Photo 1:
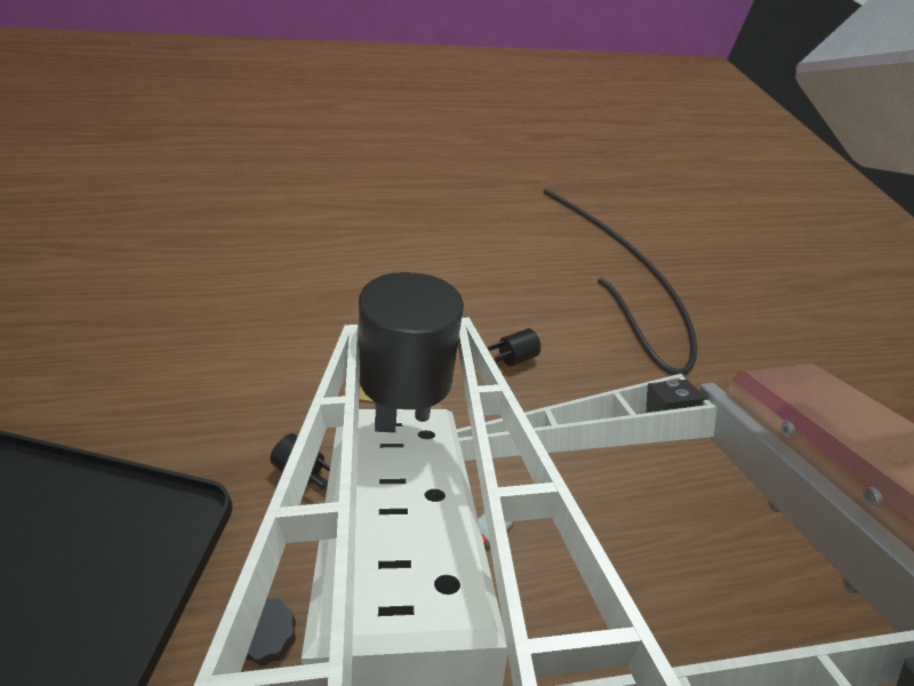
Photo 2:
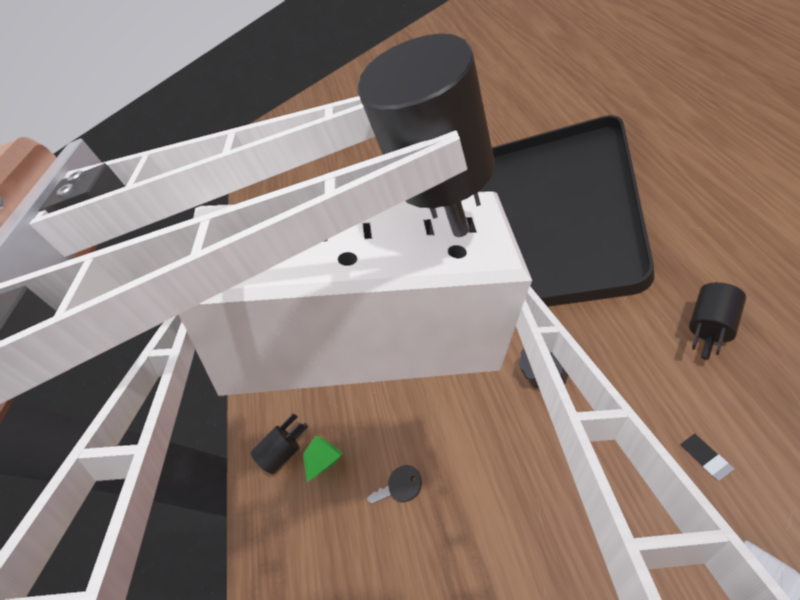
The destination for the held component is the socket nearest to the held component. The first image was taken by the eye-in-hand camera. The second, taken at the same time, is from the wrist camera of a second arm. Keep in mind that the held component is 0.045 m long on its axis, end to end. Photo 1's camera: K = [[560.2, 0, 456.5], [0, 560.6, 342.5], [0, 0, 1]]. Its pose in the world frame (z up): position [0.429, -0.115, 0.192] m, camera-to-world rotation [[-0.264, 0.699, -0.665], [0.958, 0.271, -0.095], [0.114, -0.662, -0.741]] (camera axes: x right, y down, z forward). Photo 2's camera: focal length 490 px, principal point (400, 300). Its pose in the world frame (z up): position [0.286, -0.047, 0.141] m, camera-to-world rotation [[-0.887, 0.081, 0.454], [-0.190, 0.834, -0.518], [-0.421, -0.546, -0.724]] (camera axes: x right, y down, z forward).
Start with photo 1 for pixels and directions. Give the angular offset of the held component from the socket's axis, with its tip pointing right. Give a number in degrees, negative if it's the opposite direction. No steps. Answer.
-1
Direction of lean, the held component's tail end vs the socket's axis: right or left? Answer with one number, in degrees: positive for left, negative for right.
-1
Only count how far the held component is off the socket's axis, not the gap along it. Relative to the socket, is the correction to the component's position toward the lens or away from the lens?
Toward the lens
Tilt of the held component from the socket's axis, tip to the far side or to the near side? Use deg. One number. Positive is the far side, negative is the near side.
20
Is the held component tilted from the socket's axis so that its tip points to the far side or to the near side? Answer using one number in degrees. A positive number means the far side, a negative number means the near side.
20
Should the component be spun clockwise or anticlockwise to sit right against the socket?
anticlockwise
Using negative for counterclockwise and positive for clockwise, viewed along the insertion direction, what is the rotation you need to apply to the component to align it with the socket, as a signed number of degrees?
-4°
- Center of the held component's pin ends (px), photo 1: (403, 416)
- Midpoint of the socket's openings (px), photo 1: (407, 434)
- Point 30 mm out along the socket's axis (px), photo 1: (411, 346)
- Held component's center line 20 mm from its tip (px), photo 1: (406, 370)
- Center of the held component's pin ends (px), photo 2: (458, 217)
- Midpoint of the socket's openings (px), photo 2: (453, 237)
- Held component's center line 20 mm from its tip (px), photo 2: (441, 161)
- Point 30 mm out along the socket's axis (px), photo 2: (467, 146)
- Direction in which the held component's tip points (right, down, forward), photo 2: [0.30, 0.58, 0.76]
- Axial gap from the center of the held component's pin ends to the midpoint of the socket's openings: 6.0 mm
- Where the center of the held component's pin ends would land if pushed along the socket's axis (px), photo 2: (455, 233)
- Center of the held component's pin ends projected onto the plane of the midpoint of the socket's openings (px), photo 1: (402, 433)
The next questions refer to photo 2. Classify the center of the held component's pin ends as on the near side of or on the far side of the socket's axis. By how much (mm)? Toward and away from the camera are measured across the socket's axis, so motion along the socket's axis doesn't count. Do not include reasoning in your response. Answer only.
Far side, 1.8 mm
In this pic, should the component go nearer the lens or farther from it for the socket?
Nearer
